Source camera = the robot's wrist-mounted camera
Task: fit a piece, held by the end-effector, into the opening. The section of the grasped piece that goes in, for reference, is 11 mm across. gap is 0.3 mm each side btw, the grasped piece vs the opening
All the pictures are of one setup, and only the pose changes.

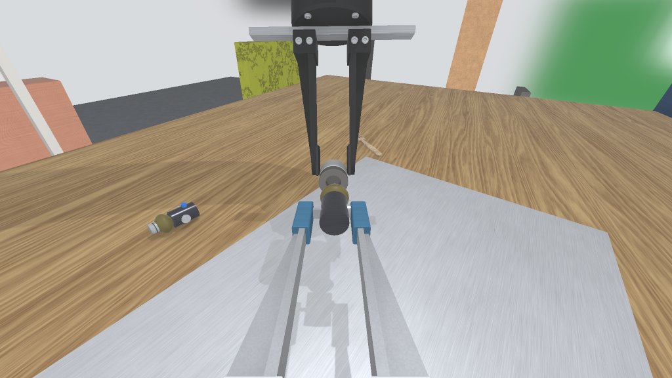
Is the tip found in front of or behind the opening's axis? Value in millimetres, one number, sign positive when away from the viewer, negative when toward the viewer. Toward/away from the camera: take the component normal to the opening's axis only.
1.2

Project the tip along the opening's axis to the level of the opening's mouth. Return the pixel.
(334, 184)

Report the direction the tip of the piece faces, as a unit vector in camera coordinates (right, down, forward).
[0.00, -0.45, 0.89]

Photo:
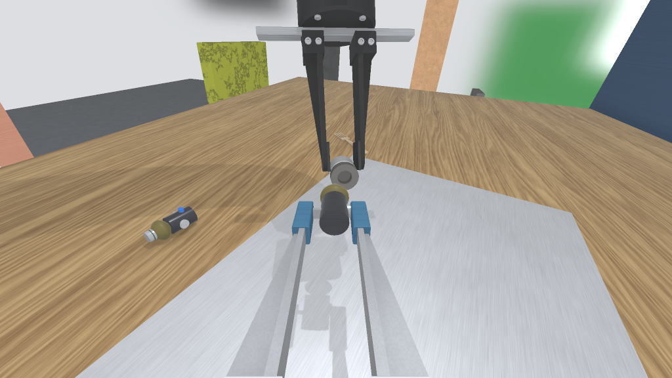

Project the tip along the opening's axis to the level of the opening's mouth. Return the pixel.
(332, 180)

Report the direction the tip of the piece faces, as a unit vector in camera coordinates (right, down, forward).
[0.00, -0.45, 0.89]

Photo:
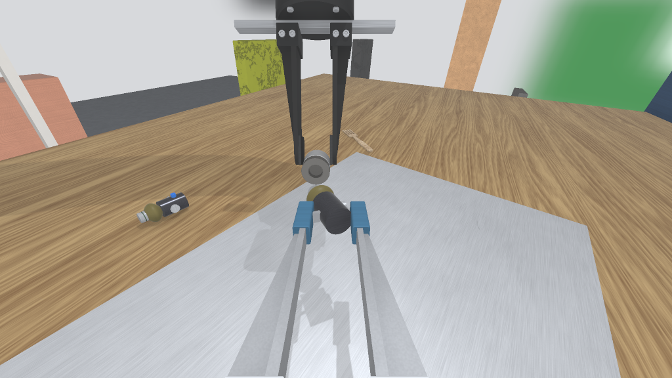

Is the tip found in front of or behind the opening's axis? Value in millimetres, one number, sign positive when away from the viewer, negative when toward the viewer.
6.5

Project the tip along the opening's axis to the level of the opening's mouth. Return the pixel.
(316, 179)

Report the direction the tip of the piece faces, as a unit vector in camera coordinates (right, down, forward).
[-0.41, -0.40, 0.82]

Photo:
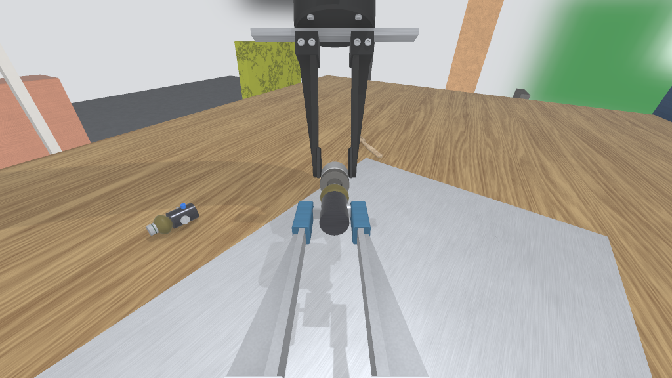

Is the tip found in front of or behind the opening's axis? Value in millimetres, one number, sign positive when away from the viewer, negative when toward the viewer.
0.0

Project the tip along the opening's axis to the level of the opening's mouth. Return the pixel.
(334, 185)

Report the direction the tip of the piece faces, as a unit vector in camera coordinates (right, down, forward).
[0.00, -0.45, 0.89]

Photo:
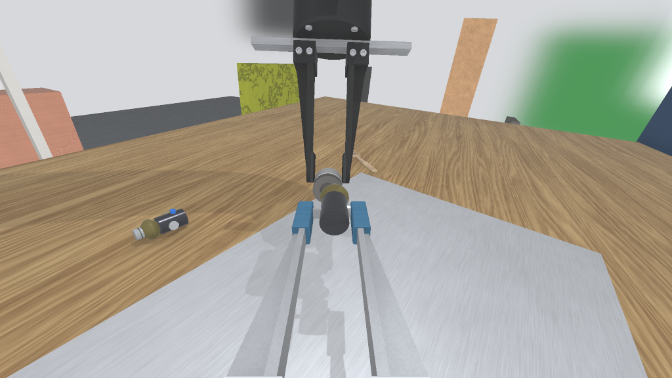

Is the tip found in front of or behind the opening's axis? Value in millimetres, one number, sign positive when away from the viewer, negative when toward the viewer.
-2.8

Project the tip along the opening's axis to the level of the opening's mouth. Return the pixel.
(334, 187)

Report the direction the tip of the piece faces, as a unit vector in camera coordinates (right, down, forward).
[0.00, -0.45, 0.89]

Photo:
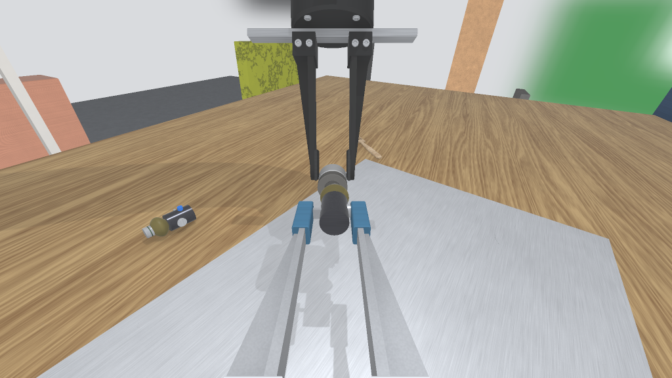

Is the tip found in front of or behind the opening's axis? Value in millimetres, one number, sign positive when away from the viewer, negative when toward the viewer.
-0.8

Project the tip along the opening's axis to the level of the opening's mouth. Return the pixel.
(334, 187)

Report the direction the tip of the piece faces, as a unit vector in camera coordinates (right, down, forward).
[0.00, -0.45, 0.89]

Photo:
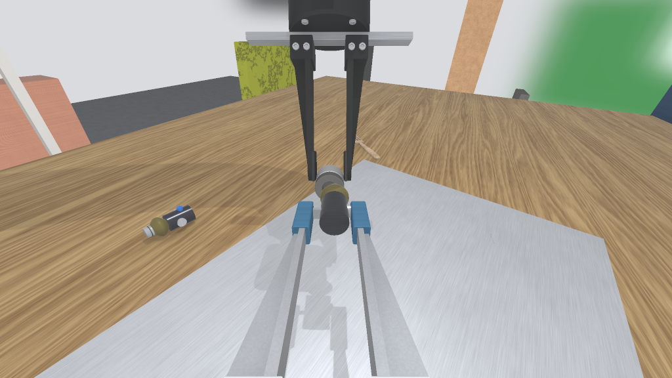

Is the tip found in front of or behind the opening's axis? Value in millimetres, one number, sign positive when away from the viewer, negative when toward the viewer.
-2.9

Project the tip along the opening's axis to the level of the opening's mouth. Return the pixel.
(334, 185)

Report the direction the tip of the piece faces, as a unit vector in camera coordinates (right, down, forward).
[0.00, -0.45, 0.89]
